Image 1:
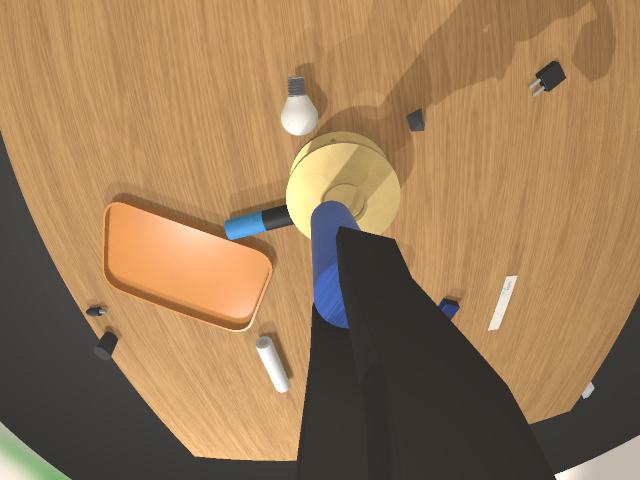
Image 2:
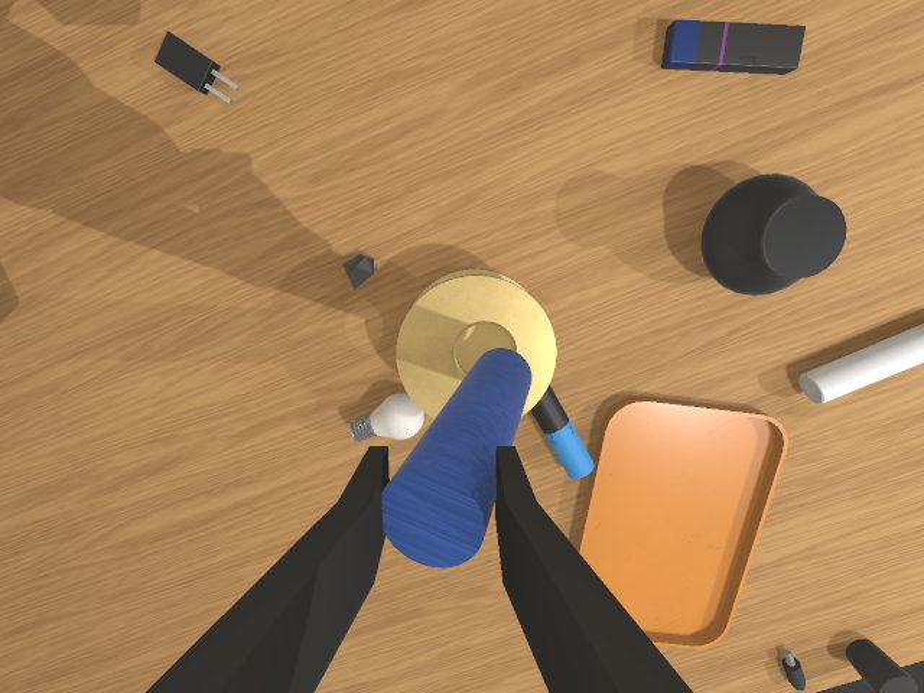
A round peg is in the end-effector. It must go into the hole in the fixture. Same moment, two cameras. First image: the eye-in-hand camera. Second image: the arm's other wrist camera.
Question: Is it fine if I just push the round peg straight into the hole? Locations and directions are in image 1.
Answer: No. Swing the round peg's back end 4° left and 14° away from the camera, pivoting on its tip. Move the round peg 10 mm right and 5 mm toward the camera. Then slide it straight in.
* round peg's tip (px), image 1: (331, 221)
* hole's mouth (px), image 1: (344, 204)
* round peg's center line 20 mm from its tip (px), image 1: (333, 228)
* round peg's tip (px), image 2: (502, 376)
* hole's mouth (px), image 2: (484, 353)
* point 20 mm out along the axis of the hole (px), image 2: (486, 363)
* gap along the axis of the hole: 15 mm
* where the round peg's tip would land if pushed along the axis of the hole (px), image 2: (499, 367)
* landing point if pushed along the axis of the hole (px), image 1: (330, 211)
